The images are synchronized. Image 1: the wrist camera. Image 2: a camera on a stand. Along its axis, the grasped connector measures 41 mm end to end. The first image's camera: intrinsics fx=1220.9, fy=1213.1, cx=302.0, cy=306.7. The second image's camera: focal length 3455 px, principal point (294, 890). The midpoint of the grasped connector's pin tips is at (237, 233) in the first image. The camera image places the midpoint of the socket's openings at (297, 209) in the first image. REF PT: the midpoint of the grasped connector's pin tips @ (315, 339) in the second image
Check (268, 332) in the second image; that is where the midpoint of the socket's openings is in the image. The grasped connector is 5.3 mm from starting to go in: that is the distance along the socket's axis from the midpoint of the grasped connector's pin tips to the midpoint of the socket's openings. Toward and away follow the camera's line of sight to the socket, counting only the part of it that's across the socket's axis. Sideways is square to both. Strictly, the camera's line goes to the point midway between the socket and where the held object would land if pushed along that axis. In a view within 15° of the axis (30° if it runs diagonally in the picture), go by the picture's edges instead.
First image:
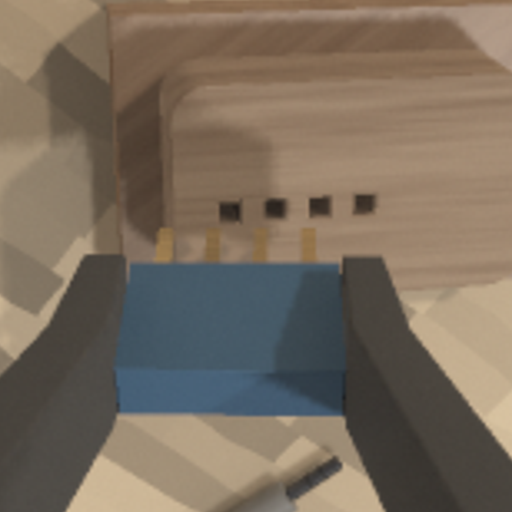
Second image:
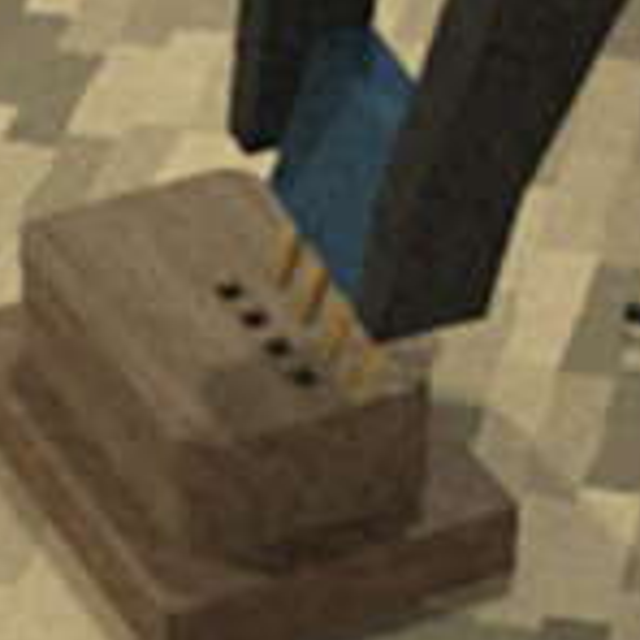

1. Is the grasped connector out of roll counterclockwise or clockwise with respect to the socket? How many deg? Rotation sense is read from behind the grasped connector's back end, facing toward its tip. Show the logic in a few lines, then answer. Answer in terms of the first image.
Across its tip, its midline runs from (159, 233) to (315, 234)
Matched to the socket, that would run from (159, 231) to (315, 235)
So it's rolled about 1° counterclockwise
So: counterclockwise, 1 degree
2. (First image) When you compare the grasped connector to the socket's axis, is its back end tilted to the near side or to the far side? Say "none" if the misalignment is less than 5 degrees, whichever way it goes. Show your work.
Tip at (237, 233)
30 mm back along its center line: (232, 347)
If it were straight, that would be at (269, 306)
The difference has a component of 23.7 px to the far side
At about 5.92 px/mm, that's 23.7 / 5.92 = 4.0 mm
Its back end leans asin(4.0 / 30) = 8° that way, so its tip points to the near side
So: far side
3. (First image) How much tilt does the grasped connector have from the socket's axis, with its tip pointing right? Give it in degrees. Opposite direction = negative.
15
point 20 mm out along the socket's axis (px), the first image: (322, 251)
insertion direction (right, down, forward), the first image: [-0.21, -0.41, 0.89]
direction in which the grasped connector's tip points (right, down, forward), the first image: [-0.02, -0.62, 0.78]
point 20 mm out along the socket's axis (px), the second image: (267, 212)
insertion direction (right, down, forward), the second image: [0.00, 0.73, 0.69]
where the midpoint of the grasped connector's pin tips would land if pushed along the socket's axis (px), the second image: (315, 370)
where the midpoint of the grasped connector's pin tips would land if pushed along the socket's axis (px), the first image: (232, 222)
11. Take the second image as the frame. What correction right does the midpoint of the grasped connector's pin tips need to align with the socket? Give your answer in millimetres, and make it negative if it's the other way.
-6.7
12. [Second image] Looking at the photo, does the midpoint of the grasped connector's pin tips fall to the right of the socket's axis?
yes
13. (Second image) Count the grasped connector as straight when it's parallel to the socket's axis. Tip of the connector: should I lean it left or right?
Right.
